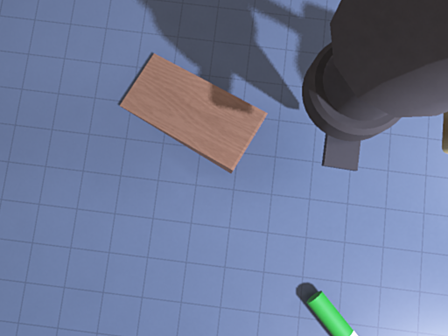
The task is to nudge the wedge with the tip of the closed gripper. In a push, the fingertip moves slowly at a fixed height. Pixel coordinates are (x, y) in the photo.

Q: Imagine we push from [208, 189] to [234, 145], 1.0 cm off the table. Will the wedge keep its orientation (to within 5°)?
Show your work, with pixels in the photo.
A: In the photo, it goes mostly up.
The center of mass is at [206, 119].
The push's line passes right of the center of mass.
Pushing up, right of the center of mass, turns it counterclockwise.
Answer: No
